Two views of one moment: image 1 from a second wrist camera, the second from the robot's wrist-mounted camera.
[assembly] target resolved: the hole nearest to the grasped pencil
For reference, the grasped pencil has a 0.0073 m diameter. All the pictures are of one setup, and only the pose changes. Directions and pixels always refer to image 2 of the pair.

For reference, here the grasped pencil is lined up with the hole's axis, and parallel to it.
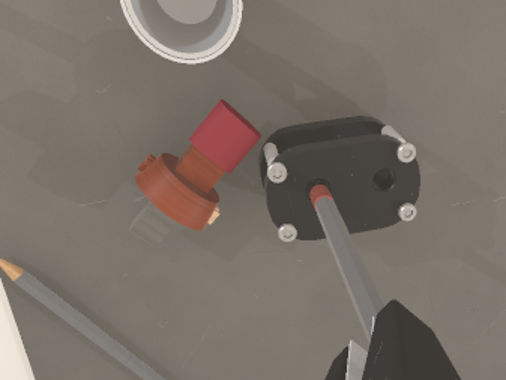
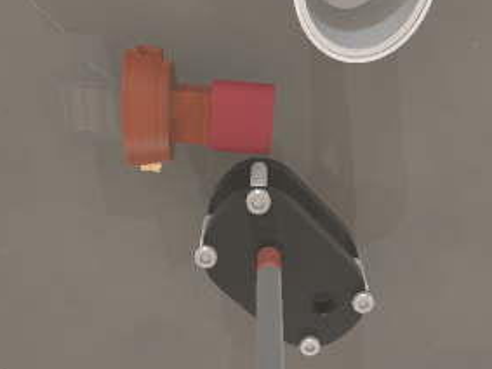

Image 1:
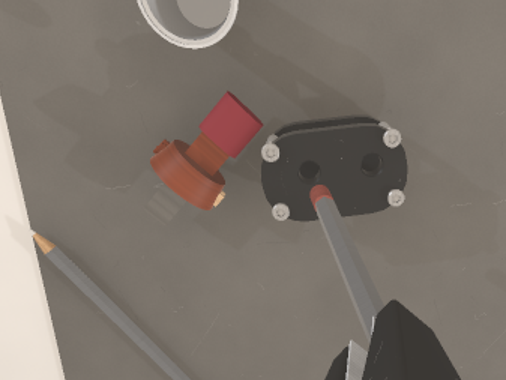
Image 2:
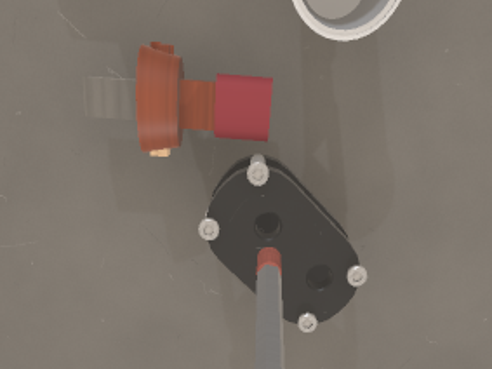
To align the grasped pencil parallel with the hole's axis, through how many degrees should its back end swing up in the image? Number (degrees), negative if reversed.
+11

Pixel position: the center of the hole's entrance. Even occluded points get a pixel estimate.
x=267, y=226
